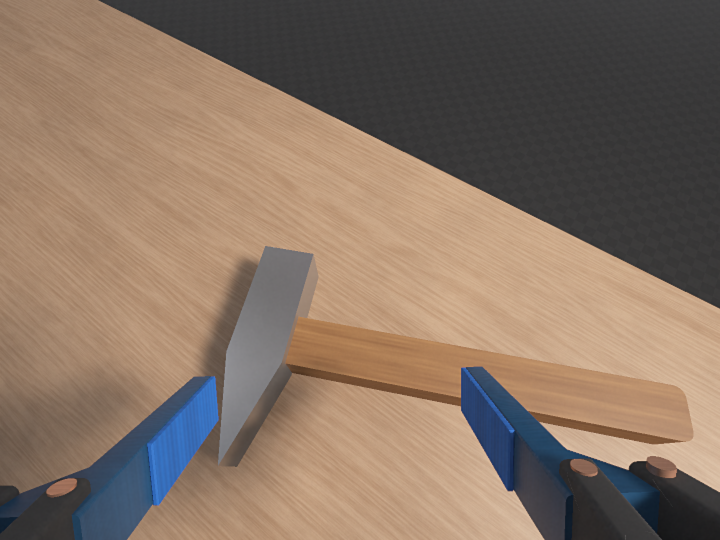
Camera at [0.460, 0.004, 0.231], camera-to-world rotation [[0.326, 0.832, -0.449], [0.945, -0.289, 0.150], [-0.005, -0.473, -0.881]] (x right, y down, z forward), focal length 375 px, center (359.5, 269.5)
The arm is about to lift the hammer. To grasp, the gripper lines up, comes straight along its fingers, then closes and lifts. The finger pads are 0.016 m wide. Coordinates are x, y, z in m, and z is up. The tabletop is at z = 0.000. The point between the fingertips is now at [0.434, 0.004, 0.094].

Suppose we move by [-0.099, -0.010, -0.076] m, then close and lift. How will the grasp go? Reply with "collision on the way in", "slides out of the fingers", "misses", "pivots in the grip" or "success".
pivots in the grip

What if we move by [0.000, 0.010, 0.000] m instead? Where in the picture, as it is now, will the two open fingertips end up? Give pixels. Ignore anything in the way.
[244, 388] and [485, 380]

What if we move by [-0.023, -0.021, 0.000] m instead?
[151, 355] and [383, 347]

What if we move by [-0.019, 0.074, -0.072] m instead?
[385, 343] and [534, 338]

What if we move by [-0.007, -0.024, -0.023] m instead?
[174, 411] and [386, 403]

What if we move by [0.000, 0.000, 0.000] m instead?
[217, 398] and [460, 389]

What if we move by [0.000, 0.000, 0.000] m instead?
[217, 398] and [461, 390]

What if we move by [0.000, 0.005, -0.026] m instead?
[250, 404] and [456, 397]

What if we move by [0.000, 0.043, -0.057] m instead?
[341, 388] and [511, 382]
